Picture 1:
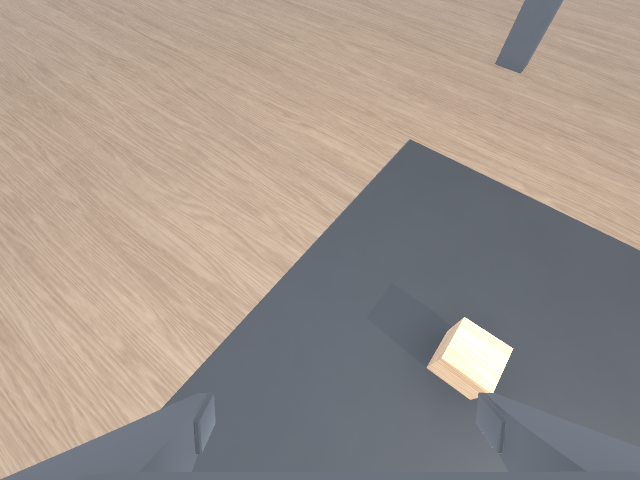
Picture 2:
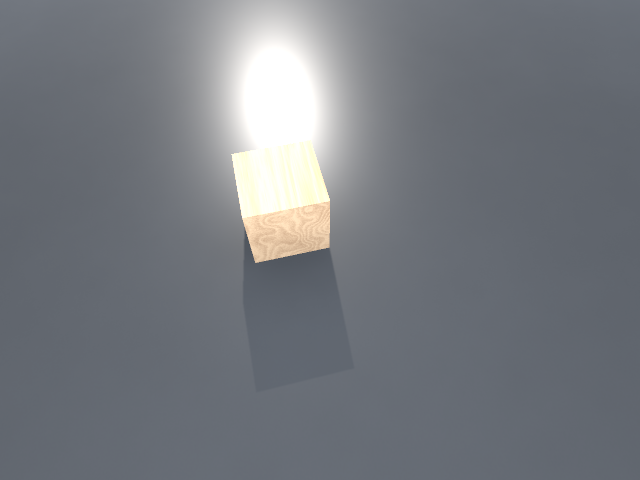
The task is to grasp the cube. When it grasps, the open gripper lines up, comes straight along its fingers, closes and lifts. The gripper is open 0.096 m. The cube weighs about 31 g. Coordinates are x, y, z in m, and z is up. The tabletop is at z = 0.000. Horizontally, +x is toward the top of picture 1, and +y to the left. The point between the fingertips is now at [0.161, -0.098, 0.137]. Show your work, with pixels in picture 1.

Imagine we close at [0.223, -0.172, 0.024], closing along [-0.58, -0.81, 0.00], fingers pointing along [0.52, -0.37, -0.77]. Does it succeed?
Open fingertips: [374, 294] and [489, 366]
Their height above the table: 0.024 m
Way in: a finger hits the cube at [490, 387].
Answer: No
